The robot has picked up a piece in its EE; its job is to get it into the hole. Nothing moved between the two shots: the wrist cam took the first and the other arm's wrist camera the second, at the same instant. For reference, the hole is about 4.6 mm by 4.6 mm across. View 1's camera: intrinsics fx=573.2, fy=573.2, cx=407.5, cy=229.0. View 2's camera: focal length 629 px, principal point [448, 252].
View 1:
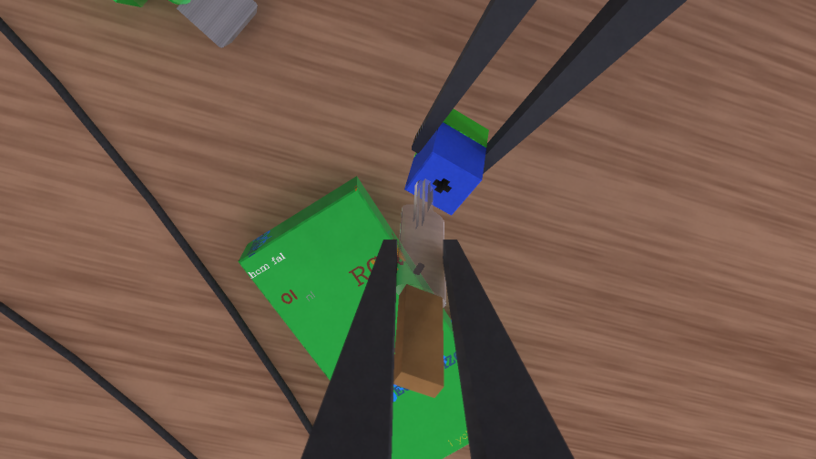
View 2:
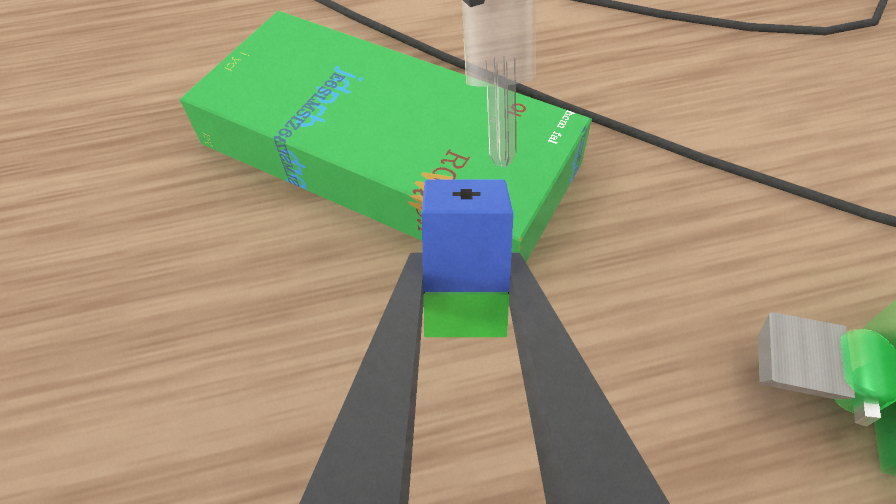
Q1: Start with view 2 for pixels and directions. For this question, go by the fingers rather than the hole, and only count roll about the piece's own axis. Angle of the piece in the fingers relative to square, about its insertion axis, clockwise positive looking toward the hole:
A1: +26°

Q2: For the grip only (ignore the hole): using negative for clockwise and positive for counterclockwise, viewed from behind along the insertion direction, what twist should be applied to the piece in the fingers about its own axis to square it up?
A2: 26°

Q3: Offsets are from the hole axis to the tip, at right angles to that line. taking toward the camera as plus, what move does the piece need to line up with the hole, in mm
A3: -2.2 mm

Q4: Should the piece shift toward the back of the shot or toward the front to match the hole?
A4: Toward the back

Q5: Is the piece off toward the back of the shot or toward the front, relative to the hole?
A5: Toward the front

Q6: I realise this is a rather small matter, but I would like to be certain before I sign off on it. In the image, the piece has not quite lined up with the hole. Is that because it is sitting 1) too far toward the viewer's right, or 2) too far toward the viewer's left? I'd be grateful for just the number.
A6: 1

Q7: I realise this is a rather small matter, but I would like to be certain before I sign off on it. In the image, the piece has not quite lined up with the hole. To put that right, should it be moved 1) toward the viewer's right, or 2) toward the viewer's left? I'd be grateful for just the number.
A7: 2

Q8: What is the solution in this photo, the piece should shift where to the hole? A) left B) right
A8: A

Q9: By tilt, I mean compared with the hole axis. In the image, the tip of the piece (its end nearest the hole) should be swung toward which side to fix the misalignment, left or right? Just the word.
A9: left

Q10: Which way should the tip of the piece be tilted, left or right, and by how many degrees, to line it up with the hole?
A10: Left, 4 degrees

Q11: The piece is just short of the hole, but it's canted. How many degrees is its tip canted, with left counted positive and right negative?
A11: -4°

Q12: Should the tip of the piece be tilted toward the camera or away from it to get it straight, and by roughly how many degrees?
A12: Toward the camera, 9°

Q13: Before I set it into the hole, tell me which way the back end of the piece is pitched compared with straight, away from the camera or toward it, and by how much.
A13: Toward the camera by 9°

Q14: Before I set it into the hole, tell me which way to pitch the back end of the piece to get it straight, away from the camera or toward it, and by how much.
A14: Away from the camera by 9°
